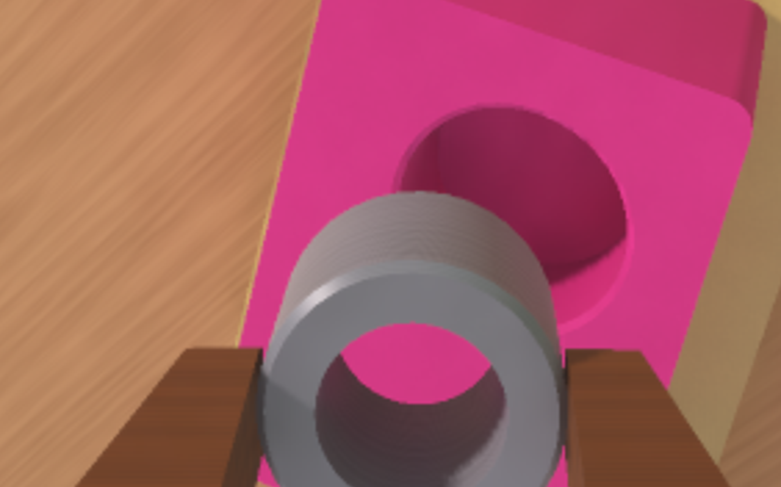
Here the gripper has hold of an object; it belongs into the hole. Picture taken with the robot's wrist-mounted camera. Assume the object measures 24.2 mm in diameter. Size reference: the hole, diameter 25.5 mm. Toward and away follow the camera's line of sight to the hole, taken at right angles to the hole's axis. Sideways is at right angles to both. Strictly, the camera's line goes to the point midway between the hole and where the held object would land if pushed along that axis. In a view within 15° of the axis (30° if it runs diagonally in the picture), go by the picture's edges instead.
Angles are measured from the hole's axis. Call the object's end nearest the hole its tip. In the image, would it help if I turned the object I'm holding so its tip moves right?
Yes
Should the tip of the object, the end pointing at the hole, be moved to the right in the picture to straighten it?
Yes
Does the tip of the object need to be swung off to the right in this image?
Yes.
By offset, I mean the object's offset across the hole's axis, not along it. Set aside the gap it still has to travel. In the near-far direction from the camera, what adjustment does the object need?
Move it farther from the camera.
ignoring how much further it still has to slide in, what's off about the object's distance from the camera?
it's too close
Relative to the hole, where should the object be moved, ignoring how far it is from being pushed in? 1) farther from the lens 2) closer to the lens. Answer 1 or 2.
1
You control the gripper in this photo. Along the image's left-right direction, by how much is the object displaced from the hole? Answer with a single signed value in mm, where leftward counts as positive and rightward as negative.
+2.9 mm
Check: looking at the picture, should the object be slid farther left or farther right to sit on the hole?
Farther right
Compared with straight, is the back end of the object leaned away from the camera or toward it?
Toward the camera
